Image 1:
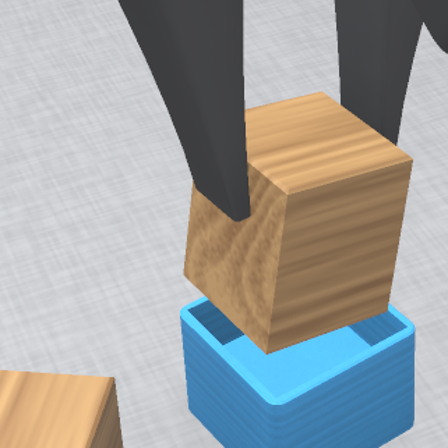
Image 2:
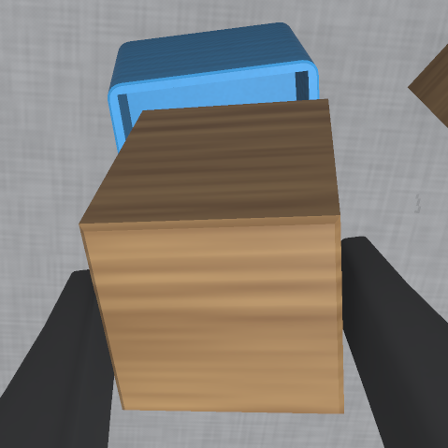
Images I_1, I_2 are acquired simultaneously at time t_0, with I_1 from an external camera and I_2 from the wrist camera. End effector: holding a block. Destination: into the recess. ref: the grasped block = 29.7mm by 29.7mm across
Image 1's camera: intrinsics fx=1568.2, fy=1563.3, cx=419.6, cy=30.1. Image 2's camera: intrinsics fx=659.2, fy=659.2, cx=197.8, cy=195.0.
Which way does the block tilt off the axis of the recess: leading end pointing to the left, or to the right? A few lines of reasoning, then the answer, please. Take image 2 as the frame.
Leading end at (241, 185)
30 mm back along its center line: (223, 291)
If it were straight, that would be at (264, 290)
The difference has a component of 40.2 px to the left
At about 7.66 px/mm, that's 40.2 / 7.66 = 5.2 mm
Its rear end leans asin(5.2 / 30) = 10° that way, so its leading end points to the right
So: Right
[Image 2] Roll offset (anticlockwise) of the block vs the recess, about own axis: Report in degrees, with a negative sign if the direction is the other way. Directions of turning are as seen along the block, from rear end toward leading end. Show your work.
Across its leading end, its midline runs from (160, 188) to (326, 181)
Matched to the recess, that would run from (160, 188) to (326, 181)
So it's rolled about 0°
So: 0
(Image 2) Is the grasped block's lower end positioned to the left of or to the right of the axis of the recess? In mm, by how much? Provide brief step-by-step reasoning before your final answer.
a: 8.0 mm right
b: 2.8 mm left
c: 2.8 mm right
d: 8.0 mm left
Leading end at (241, 185), recess at (222, 168)
Gap along the axis ≈ 7.7 mm
Pushed straight in, it lands at (237, 165)
Its miss has a component of 15.6 px to the right
Scale that way ≈ 5.53 px/mm
Offset = 15.6 / 5.53 = 2.8 mm
So: c
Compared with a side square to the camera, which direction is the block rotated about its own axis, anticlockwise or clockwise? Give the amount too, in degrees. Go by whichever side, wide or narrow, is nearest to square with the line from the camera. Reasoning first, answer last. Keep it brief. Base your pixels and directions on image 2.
Across its leading end, its midline runs from (160, 188) to (326, 181)
Square to the camera, that would run from (159, 171) to (324, 198)
So it's rolled about 13° anticlockwise
So: 13° anticlockwise
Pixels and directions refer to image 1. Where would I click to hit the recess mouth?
(296, 318)
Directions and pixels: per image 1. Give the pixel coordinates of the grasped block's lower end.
(284, 295)
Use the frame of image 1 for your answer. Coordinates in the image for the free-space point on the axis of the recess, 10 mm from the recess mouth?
(295, 281)
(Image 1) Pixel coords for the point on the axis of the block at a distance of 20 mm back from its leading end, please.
(296, 212)
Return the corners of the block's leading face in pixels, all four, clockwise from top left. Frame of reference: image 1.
(187, 278), (300, 243), (382, 313), (266, 354)
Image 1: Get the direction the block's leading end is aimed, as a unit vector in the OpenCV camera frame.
[-0.15, 0.90, 0.42]
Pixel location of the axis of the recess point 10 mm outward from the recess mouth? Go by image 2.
(226, 194)
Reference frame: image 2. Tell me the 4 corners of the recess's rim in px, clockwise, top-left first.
(117, 94), (308, 70), (314, 234), (146, 254)
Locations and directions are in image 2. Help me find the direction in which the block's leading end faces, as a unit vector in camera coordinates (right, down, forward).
[0.13, -0.48, 0.87]
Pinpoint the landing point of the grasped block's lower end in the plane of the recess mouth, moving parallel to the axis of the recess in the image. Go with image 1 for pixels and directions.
(286, 324)
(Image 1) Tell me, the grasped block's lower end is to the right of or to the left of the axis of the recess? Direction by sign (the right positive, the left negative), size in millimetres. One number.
-2.2
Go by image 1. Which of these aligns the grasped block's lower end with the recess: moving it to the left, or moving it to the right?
Right
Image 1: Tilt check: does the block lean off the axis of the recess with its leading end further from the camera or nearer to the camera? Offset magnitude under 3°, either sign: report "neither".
Nearer
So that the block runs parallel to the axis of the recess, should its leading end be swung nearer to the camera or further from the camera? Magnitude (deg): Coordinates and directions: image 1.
5° further
